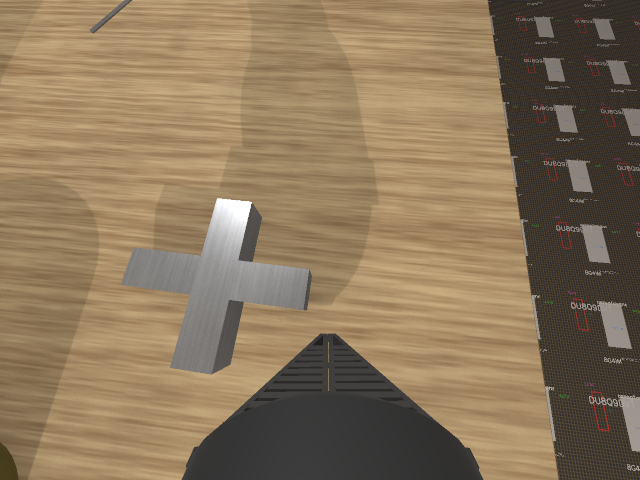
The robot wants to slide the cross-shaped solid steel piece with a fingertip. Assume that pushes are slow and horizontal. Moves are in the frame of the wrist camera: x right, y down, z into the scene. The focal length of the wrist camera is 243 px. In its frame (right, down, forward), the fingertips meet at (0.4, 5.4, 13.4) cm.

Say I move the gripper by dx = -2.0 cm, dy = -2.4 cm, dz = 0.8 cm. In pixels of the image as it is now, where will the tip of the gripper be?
(293, 291)

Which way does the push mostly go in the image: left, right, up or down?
up

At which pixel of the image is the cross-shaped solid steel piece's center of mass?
(223, 280)

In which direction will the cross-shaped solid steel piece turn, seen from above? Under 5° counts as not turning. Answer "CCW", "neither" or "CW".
CCW
